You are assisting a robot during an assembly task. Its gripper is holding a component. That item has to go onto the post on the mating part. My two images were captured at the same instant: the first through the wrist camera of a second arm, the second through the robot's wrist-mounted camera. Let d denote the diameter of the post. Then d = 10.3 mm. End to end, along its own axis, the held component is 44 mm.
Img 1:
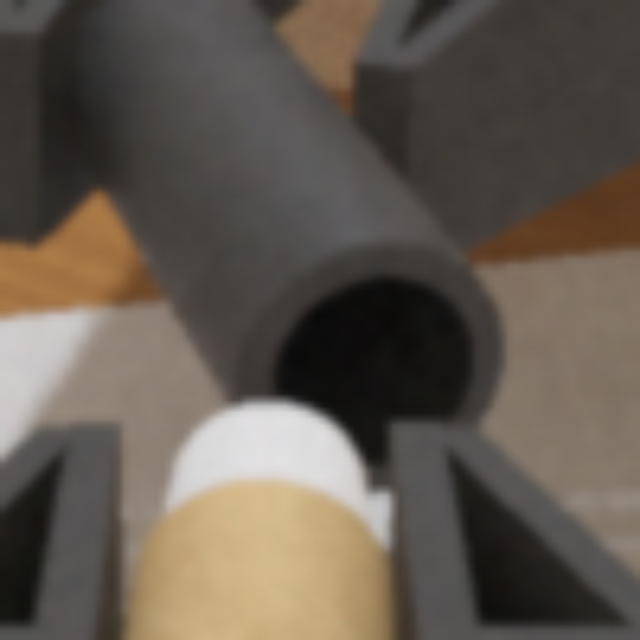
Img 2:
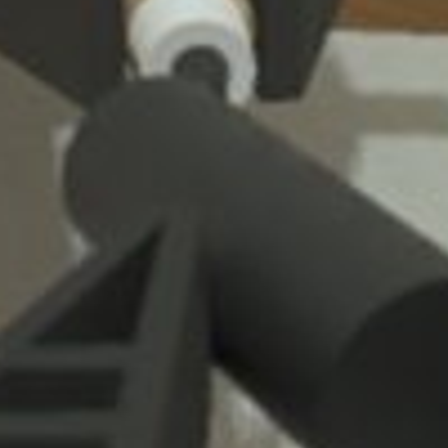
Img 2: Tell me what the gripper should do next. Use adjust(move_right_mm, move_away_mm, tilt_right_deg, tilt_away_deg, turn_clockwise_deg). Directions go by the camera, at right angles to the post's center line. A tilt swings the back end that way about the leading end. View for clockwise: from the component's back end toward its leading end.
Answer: adjust(5.5, -0.2, -17, -1, 0)
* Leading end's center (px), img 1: [373, 373]
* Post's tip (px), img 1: [270, 433]
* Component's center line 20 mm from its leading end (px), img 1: [272, 227]
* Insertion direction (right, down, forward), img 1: [-0.03, 0.41, -0.91]
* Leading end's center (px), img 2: [154, 169]
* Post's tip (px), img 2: [208, 100]
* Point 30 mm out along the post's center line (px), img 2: [255, 253]
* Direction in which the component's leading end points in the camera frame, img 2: [-0.47, -0.33, 0.82]
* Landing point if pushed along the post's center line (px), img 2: [143, 119]
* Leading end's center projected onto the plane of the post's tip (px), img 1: [375, 460]
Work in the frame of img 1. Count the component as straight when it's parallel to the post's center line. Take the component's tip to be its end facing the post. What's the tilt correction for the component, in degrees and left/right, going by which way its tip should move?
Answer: 17° left
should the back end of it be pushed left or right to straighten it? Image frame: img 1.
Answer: right
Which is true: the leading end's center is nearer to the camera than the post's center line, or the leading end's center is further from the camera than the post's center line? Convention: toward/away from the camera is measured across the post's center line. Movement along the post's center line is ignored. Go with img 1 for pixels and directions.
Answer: Further
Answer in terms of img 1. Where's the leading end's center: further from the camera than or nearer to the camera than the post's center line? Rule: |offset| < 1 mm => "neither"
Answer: Further
